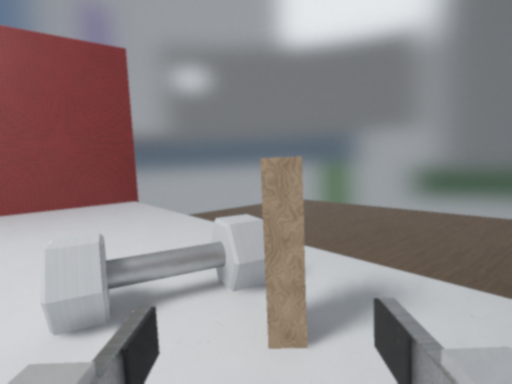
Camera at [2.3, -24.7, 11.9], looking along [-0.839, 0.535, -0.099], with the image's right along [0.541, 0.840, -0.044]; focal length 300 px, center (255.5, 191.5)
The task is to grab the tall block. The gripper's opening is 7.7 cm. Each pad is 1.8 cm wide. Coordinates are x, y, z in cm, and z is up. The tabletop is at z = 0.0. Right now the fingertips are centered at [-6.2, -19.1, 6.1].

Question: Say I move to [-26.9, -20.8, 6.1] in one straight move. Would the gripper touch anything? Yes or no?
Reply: Yes

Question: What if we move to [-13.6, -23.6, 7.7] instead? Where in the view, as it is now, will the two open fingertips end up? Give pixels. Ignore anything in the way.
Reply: [19, 260] and [179, 254]

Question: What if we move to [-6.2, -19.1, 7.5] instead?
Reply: [155, 292] and [373, 284]

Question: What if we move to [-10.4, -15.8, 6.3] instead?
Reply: [199, 269] and [344, 263]

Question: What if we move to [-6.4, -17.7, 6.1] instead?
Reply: [193, 315] and [391, 307]

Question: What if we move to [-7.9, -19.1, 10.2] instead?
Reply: [139, 210] and [335, 202]

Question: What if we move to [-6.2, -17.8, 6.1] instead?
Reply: [193, 316] and [395, 308]

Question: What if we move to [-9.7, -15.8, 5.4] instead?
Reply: [205, 290] and [354, 285]

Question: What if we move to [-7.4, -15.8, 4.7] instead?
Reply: [227, 322] and [396, 315]
